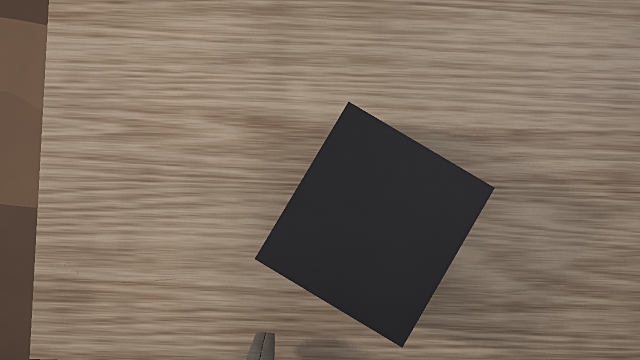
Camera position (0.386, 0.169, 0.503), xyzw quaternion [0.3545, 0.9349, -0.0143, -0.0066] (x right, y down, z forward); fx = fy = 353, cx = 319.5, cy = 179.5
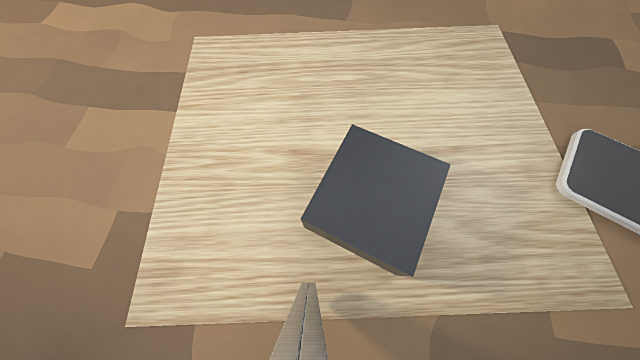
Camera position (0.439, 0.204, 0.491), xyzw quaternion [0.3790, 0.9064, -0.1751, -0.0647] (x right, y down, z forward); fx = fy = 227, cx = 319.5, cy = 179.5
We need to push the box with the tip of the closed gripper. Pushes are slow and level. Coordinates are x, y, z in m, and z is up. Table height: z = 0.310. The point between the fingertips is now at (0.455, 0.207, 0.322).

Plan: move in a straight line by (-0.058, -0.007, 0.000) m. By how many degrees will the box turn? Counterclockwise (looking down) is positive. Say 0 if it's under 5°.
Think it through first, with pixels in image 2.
The push goes from (308, 290) to (358, 222).
In image 2, it goes mostly up.
The center of mass is at (373, 197).
The push's line passes through the center of mass.
Pushing up, through the center of mass, slides it with almost no turn.
Answer: 0
